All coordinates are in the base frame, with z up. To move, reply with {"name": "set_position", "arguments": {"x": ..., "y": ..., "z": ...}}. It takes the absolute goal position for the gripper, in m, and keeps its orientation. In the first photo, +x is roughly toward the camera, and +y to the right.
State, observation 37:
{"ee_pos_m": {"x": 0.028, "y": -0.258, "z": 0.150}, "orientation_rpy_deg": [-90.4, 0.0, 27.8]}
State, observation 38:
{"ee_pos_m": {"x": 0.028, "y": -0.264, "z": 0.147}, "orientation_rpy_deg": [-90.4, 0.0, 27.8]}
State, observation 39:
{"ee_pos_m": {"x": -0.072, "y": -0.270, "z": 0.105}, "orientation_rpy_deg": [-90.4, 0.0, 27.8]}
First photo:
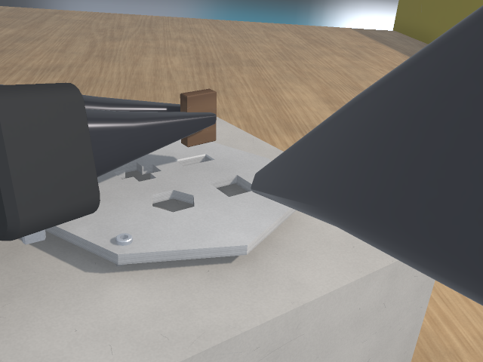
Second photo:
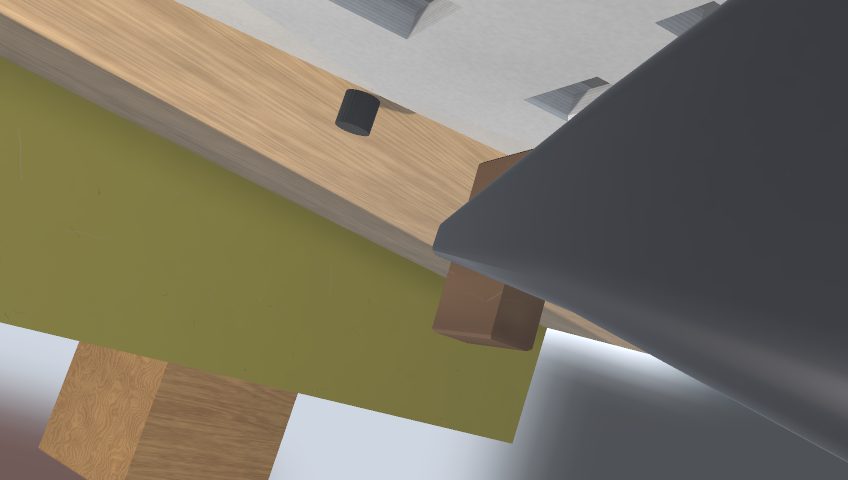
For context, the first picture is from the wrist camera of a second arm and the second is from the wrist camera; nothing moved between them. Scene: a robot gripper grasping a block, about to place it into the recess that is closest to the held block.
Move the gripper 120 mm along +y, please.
{"name": "set_position", "arguments": {"x": -0.072, "y": -0.150, "z": 0.105}}

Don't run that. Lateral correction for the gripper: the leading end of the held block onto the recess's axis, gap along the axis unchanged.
{"name": "set_position", "arguments": {"x": -0.078, "y": -0.271, "z": 0.105}}

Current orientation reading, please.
[-90.4, 0.0, 27.8]
